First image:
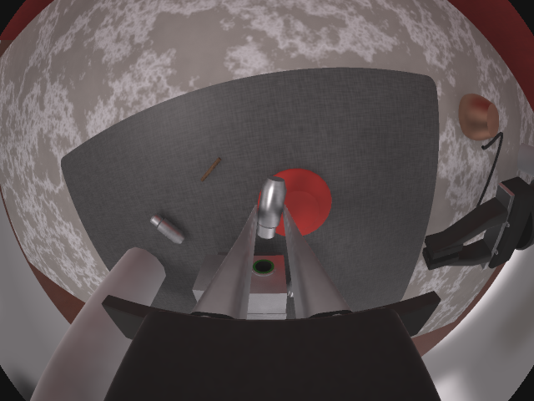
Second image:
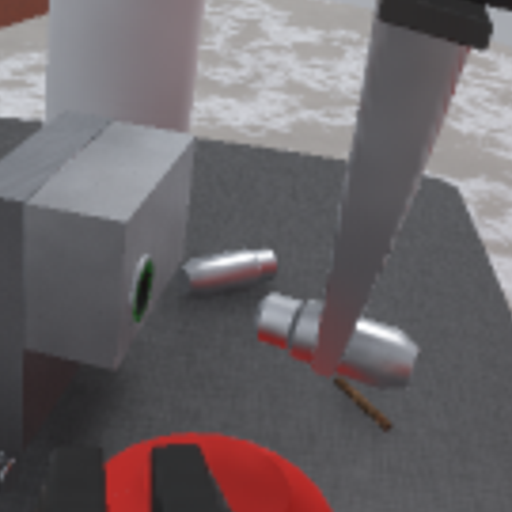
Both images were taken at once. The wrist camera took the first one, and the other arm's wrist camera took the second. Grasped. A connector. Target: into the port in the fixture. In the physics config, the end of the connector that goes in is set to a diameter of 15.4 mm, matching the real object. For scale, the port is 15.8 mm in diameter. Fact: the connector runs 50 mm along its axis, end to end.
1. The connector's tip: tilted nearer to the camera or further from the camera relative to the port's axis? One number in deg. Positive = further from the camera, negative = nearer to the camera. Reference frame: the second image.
+9

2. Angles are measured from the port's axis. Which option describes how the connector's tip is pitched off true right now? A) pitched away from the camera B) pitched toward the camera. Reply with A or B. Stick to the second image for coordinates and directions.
A

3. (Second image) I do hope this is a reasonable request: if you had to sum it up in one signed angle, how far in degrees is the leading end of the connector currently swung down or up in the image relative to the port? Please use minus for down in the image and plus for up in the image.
+5°

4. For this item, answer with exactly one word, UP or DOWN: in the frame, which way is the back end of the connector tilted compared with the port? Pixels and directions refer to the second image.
DOWN

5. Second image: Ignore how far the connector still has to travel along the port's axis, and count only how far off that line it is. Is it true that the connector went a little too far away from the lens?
No

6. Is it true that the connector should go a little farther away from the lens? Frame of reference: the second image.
Yes
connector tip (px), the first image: (265, 235)
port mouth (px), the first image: (263, 266)
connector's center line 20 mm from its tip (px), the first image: (269, 214)
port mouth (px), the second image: (143, 291)
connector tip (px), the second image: (259, 314)
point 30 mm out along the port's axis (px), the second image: (235, 312)
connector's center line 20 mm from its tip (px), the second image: (320, 335)
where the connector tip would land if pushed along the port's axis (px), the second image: (141, 287)
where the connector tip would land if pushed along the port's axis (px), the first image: (266, 268)
